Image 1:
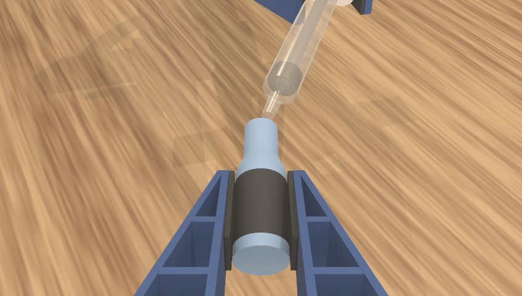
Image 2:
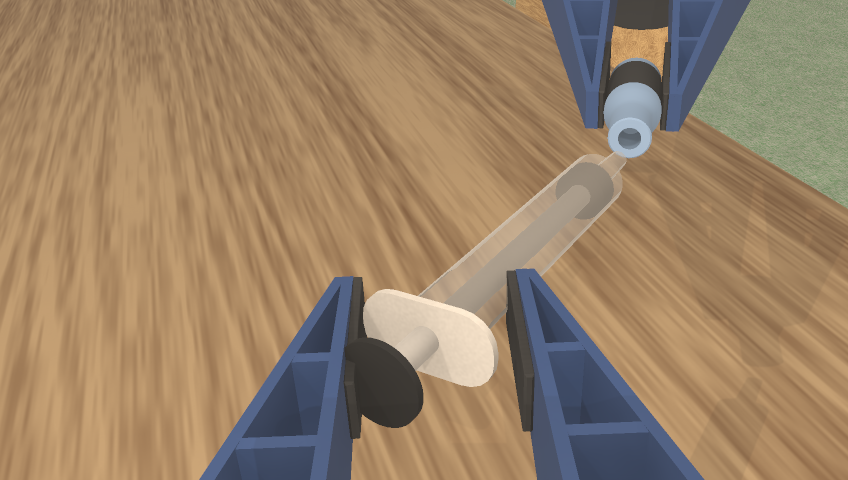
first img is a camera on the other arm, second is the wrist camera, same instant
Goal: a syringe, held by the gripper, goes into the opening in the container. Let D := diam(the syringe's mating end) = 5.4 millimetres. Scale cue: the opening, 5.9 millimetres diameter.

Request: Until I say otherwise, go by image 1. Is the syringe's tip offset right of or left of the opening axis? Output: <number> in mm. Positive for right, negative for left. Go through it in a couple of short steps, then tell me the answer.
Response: Tip at (267, 116), opening at (261, 128)
Gap along the axis ≈ 8.8 mm
Pushed straight in, it lands at (267, 133)
Its miss has a component of 6.7 px right
Scale that way ≈ 2.94 px/mm
Offset = 6.7 / 2.94 = 2.3 mm
Final answer: 2.3
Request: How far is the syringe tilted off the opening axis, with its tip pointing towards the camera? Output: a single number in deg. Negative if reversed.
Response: 1
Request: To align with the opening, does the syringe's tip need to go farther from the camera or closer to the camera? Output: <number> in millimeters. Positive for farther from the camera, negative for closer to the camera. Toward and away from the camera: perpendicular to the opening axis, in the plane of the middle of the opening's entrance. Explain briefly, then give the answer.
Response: Image 1: tip at (267, 116), opening at (261, 128)
Image 2: tip at (618, 159), opening at (629, 138)
Let g be the gap along the axis, d the offset away from image 1's camera, and s the offset to the right in image 1
s ≈ 2.3 mm
In image 1 it looks 4.5 mm out along the axis: 0.71 g - 0.7 d + 0.01 s = 4.5
In image 2 it looks 5.4 mm out along the axis: 0.34 g + 0.94 d + 0.02 s = 5.4
Solving: g = 8.8 mm, d = 2.5 mm
Final answer: -2.5
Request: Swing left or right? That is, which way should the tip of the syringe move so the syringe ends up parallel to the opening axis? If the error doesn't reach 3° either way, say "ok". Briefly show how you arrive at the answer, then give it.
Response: Tip at (267, 116)
50 mm back along its center line: (304, 37)
If it were straight, that would be at (266, 32)
The difference has a component of 37.5 px right
At about 2.4 px/mm, that's 37.5 / 2.4 = 15.6 mm
Its rear end leans asin(15.6 / 50) = 18° that way, so its tip points left
Final answer: Right
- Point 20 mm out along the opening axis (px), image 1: (261, 89)
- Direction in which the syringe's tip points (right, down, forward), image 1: [-0.31, 0.69, -0.65]
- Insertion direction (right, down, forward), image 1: [0.00, 0.73, -0.68]
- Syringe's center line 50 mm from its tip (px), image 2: (531, 240)
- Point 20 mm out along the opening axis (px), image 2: (626, 167)
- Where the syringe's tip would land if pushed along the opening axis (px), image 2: (619, 147)
